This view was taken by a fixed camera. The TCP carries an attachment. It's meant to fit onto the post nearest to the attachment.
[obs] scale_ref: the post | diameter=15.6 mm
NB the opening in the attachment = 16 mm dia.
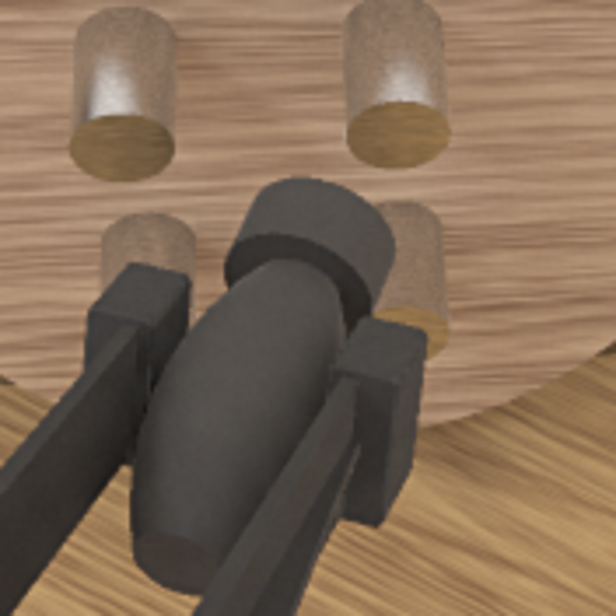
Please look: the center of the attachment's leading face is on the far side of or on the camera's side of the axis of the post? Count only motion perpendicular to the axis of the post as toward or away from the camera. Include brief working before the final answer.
Leading end at (323, 232), post at (398, 135)
Gap along the axis ≈ 15.1 mm
Pushed straight on, it lands at (320, 150)
Its miss has a component of 10.9 px away from the camera
Scale that way ≈ 4.44 px/mm
Offset = 10.9 / 4.44 = 2.5 mm
=> far side

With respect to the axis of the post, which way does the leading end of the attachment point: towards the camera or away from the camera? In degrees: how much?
away, 5 degrees

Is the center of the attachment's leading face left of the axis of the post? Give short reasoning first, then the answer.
Leading end at (323, 232), post at (398, 135)
Gap along the axis ≈ 15.1 mm
Pushed straight on, it lands at (320, 150)
Its miss has a component of 78.5 px left
Scale that way ≈ 6.78 px/mm
Offset = 78.5 / 6.78 = 11.6 mm
=> yes
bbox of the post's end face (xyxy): [346, 100, 450, 169]
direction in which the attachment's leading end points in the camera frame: [0.28, -0.58, 0.77]
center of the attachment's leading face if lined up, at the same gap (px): (403, 216)
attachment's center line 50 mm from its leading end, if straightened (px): (333, 538)
